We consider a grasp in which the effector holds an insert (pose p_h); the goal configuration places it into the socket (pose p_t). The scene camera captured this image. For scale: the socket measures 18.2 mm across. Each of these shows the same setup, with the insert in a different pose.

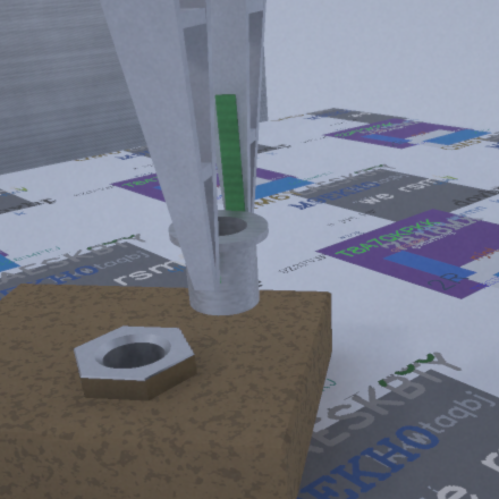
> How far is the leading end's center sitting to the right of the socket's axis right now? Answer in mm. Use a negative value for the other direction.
26.5
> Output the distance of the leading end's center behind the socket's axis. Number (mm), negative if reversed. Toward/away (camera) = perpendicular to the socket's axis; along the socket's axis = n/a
-19.9
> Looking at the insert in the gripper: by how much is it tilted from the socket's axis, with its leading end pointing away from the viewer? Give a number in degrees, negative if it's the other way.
2
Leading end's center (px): (224, 299)
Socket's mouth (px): (132, 350)
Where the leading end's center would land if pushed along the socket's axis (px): (231, 370)

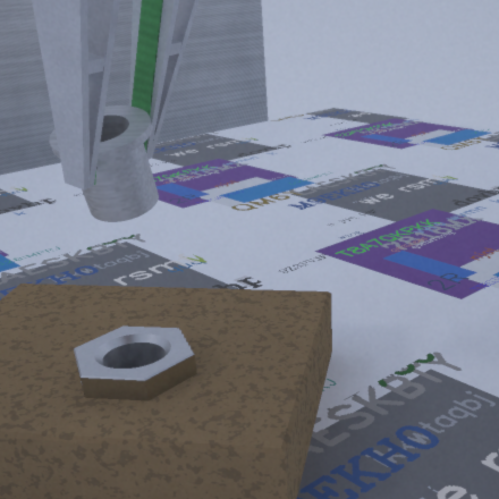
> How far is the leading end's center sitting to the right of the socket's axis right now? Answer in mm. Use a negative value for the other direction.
4.6
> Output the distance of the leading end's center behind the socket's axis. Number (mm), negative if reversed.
-2.9
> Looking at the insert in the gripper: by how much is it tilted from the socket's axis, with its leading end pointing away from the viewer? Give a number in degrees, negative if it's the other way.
14
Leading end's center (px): (124, 202)
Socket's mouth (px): (132, 350)
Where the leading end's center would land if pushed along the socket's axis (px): (149, 352)

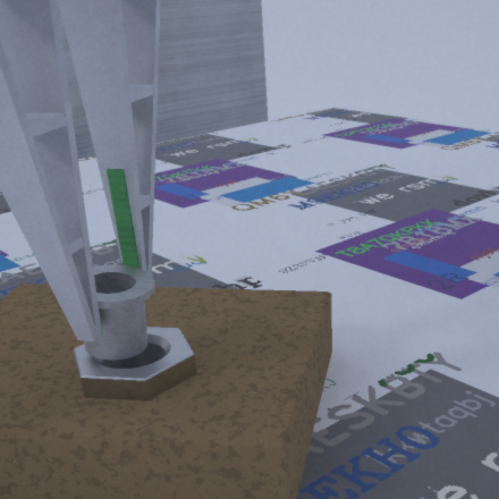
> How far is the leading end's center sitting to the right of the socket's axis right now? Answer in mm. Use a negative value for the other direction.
-4.3
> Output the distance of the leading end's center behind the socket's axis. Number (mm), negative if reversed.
2.8
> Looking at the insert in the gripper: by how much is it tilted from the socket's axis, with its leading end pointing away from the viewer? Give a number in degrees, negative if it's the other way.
4
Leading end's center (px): (116, 344)
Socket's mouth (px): (132, 350)
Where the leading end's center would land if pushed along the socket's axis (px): (117, 348)

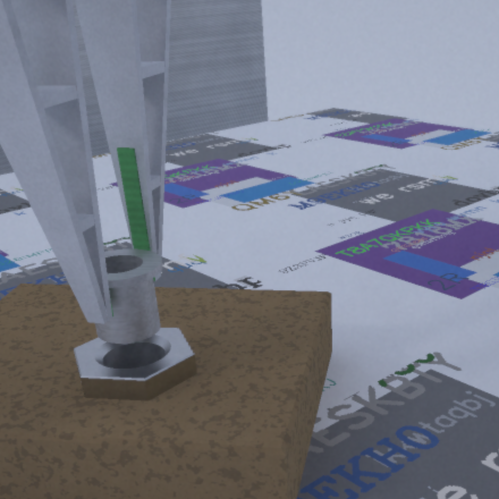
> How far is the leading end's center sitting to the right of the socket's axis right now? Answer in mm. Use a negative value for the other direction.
0.0
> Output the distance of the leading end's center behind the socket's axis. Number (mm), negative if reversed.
0.0
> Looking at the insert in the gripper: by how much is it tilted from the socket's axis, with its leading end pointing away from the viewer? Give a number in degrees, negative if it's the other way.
0
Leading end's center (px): (129, 329)
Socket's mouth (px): (132, 350)
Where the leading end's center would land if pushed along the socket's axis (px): (132, 350)

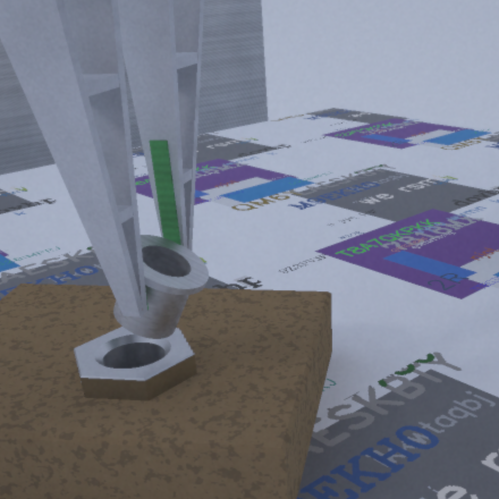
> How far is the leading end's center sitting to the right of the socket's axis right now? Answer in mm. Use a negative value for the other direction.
4.9
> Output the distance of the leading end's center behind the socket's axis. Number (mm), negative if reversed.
-2.3
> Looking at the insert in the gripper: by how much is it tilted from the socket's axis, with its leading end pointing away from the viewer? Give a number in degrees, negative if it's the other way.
14
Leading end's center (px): (145, 318)
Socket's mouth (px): (132, 350)
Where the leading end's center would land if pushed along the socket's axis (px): (150, 351)

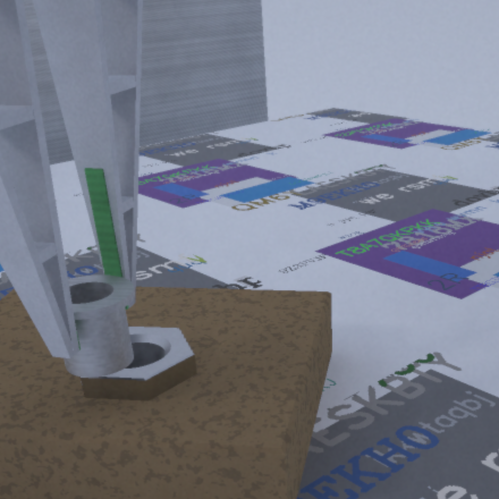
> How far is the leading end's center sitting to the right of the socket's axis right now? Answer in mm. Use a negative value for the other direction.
-9.3
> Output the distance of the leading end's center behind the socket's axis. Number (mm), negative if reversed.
-14.0
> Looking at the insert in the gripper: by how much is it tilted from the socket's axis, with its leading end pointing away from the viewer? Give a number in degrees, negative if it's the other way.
0
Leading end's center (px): (100, 360)
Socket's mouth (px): (132, 350)
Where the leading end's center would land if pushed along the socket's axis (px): (103, 378)

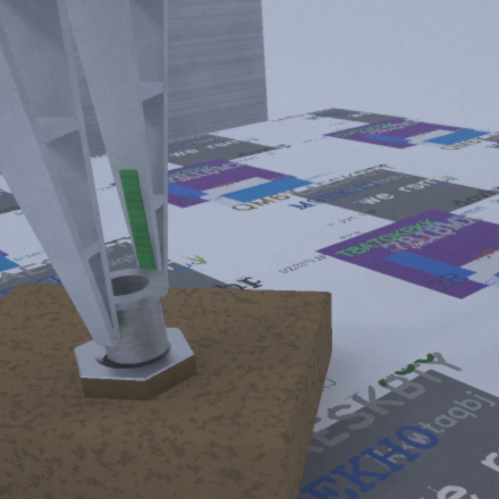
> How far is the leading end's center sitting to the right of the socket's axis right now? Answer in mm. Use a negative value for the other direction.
1.5
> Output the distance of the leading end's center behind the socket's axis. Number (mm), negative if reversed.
-1.6
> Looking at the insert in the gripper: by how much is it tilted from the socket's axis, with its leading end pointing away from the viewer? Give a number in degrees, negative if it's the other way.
0
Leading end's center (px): (137, 348)
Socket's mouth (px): (132, 350)
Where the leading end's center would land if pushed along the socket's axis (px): (138, 352)

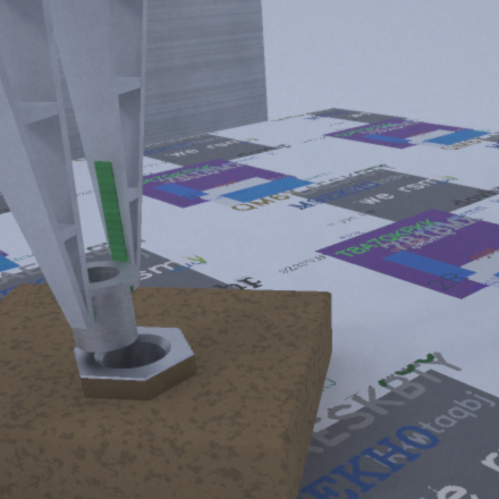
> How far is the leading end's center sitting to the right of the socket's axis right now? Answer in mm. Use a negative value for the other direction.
-6.6
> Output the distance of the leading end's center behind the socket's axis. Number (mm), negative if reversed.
4.3
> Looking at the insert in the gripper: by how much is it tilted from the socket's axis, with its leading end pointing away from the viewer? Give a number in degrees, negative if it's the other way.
-2
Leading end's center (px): (107, 339)
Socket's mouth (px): (132, 350)
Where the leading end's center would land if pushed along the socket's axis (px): (109, 347)
